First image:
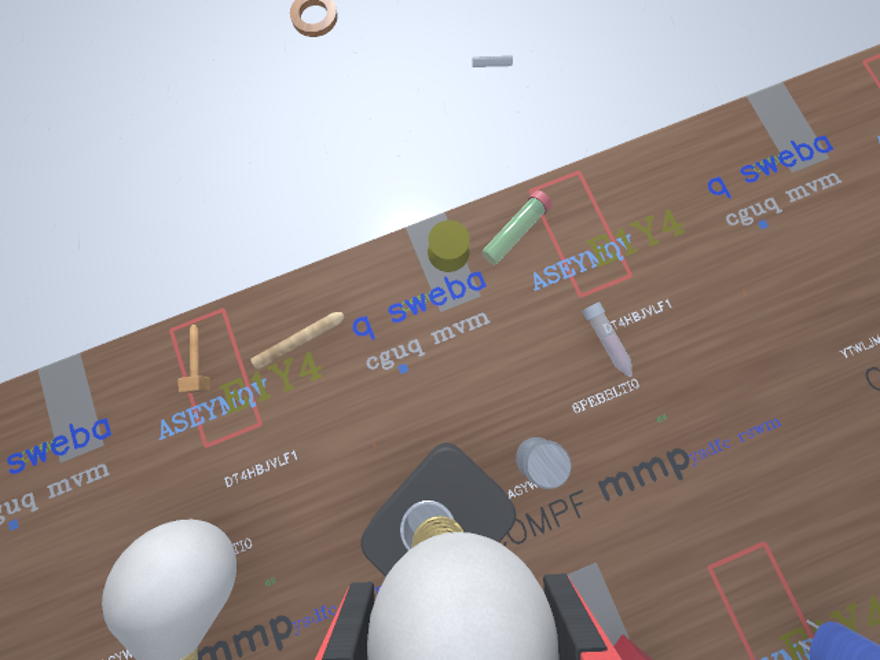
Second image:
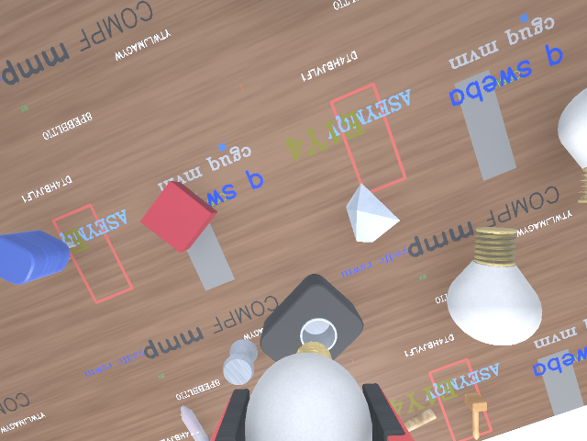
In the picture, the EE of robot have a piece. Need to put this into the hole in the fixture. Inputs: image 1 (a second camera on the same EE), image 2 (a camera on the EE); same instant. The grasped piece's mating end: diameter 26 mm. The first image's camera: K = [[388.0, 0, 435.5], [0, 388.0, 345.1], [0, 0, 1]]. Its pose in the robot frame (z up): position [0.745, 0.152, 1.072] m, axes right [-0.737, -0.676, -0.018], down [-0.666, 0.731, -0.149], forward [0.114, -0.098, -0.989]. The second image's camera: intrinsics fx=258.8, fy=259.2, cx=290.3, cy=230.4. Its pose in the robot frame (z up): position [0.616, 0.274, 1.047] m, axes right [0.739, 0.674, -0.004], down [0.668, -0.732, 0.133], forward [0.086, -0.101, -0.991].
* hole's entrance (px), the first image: (428, 530)
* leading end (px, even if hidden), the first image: (438, 542)
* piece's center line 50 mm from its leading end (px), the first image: (456, 614)
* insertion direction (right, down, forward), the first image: [0.02, 0.15, 0.99]
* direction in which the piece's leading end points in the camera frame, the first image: [-0.11, 0.01, 0.99]
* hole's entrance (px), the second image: (318, 336)
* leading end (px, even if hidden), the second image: (313, 359)
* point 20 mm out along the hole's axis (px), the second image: (321, 350)
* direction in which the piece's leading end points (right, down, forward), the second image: [0.14, 0.00, 0.99]
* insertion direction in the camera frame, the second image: [0.00, -0.13, 0.99]
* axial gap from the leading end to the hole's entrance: 25.7 mm
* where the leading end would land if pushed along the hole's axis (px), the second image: (311, 339)
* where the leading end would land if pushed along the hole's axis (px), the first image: (439, 525)

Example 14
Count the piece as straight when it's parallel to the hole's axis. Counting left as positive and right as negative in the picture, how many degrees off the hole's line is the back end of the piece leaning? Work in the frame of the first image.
-8°

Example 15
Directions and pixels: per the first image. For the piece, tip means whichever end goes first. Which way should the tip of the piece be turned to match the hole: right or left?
Right

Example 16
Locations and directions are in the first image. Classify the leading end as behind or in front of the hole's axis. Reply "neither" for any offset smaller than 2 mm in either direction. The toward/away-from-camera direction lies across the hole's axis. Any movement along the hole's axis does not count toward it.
in front

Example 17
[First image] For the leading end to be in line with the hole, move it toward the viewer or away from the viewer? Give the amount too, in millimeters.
away, 3.0 mm

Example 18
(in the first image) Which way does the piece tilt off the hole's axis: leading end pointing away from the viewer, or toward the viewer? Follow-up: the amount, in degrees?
toward, 7°

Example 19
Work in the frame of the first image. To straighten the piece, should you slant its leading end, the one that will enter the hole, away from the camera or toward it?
away
